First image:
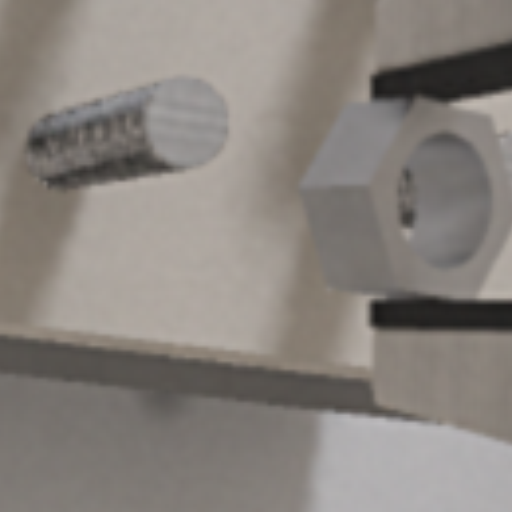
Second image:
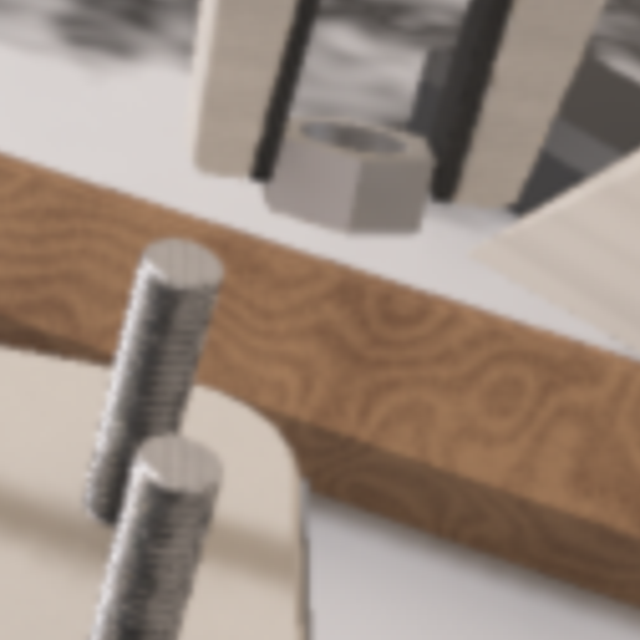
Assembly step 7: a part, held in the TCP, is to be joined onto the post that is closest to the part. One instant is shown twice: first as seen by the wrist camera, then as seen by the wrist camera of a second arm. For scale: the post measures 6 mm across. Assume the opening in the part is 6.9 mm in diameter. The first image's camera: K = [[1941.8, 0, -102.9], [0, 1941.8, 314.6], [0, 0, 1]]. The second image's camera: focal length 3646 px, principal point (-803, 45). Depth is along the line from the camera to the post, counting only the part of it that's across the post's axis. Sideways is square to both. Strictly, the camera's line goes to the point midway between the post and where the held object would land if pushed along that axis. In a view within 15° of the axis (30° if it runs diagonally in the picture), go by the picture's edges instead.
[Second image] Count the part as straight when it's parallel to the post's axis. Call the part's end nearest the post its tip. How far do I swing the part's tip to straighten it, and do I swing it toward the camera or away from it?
18°, away from the camera
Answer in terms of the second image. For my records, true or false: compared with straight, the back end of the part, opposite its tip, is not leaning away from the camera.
False
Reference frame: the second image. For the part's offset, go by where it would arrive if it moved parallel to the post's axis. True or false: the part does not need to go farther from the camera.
True
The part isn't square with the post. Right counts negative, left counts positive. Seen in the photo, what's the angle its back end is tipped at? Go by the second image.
4°
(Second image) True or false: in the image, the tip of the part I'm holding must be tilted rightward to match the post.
False
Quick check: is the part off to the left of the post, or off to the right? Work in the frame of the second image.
It's off to the right.
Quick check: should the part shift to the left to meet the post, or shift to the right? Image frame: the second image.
It should shift to the left.
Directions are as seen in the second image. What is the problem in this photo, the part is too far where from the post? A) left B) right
B
